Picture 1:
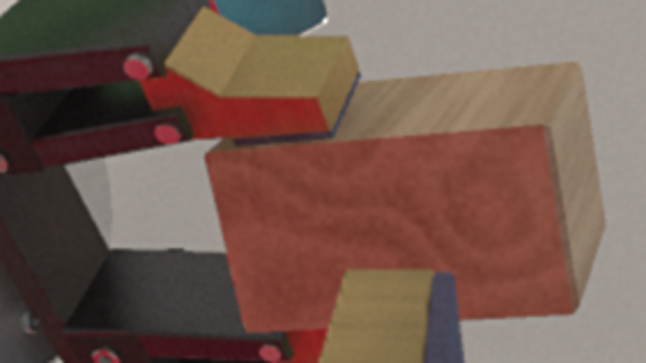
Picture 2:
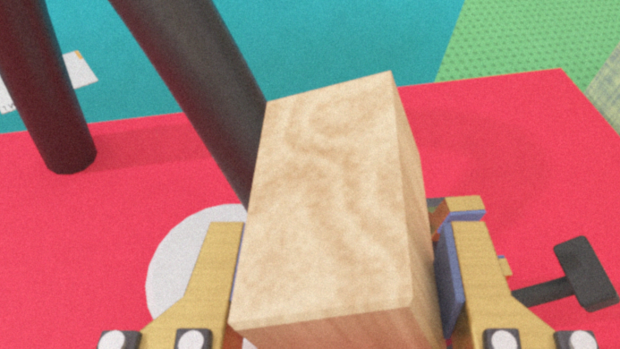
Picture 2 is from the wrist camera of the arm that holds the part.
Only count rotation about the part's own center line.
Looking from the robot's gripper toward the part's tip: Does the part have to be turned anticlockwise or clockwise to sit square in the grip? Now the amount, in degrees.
18.4 degrees clockwise

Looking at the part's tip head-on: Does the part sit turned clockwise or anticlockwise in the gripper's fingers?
clockwise

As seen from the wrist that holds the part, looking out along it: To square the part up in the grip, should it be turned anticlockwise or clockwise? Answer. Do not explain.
clockwise

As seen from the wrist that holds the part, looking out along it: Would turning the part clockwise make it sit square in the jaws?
yes
